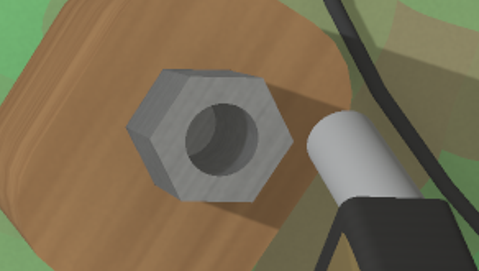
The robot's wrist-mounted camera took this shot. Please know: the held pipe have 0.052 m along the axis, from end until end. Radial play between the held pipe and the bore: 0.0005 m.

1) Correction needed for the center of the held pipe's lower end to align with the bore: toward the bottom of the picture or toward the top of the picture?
Down
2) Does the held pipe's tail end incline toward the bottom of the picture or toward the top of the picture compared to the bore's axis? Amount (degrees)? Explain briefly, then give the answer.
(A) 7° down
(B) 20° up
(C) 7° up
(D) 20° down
Tip at (341, 140)
10 mm back along its center line: (370, 185)
If it were straight, that would be at (377, 152)
The difference has a component of 34.3 px toward the bottom of the picture
At about 9.86 px/mm, that's 34.3 / 9.86 = 3.5 mm
Its tail end leans asin(3.5 / 10) = 20° that way, so its tip points toward the top of the picture
=> D
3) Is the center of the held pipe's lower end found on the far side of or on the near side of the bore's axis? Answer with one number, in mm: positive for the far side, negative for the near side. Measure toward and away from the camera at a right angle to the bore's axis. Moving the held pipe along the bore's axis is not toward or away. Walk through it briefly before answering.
Tip at (341, 140), bore at (221, 140)
Gap along the axis ≈ 8.0 mm
Pushed straight in, it lands at (315, 132)
Its miss has a component of 83.7 px to the far side
Scale that way ≈ 8.43 px/mm
Offset = 83.7 / 8.43 = 9.9 mm
=> +9.9
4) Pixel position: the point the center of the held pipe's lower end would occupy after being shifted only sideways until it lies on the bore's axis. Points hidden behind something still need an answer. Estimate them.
(242, 148)
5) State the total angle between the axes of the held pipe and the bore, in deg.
21°
